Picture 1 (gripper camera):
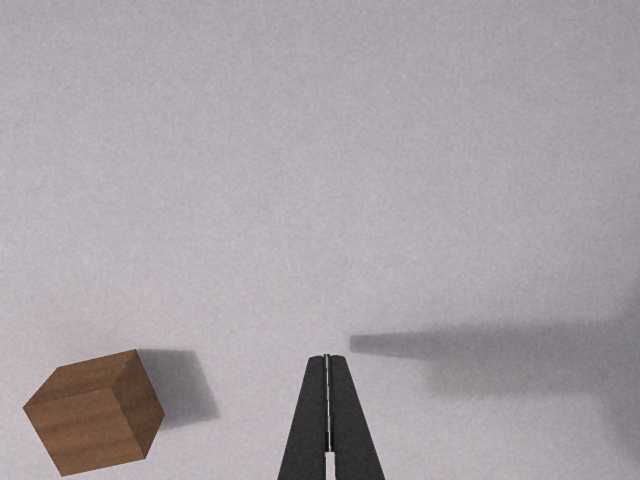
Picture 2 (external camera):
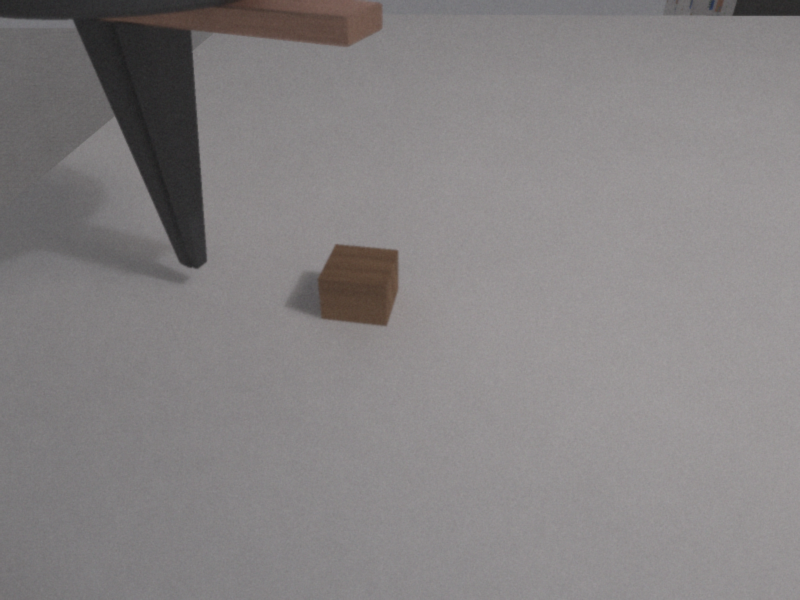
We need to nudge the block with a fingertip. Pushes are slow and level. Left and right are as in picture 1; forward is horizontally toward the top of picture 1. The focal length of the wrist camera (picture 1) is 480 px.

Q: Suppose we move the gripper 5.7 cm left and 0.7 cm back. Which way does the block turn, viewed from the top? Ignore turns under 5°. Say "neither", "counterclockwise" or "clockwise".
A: counterclockwise

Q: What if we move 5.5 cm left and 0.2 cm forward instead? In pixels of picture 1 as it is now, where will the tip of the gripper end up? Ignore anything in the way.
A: (91, 357)

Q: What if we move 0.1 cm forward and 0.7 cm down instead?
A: (326, 343)
